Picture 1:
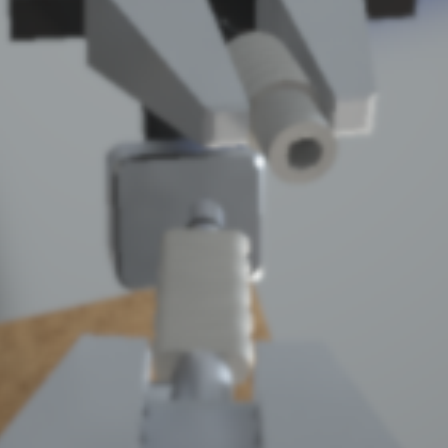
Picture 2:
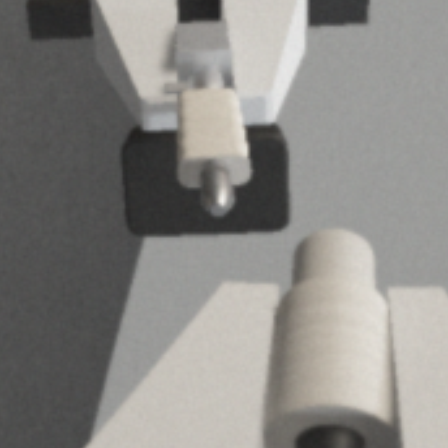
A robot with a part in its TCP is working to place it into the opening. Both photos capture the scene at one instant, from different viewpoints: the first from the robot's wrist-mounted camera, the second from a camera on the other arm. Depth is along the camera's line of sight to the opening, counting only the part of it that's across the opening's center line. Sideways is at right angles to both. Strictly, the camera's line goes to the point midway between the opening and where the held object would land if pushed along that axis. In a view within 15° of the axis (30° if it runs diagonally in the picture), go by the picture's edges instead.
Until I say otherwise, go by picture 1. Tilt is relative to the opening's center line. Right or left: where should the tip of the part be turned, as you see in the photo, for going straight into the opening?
left
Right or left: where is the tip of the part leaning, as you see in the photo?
right
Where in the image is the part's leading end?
(204, 204)
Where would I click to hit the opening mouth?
(303, 153)
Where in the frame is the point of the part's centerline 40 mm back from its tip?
(200, 412)
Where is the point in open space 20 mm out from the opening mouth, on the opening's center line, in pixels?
(347, 227)
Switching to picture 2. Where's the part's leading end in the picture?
(218, 209)
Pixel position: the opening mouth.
(333, 260)
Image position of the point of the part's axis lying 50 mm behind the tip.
(203, 62)
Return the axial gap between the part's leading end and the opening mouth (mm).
7.8 mm
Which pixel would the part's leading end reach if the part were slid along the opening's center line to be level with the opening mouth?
(210, 243)
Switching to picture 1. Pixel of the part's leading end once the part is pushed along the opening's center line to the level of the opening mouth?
(194, 175)
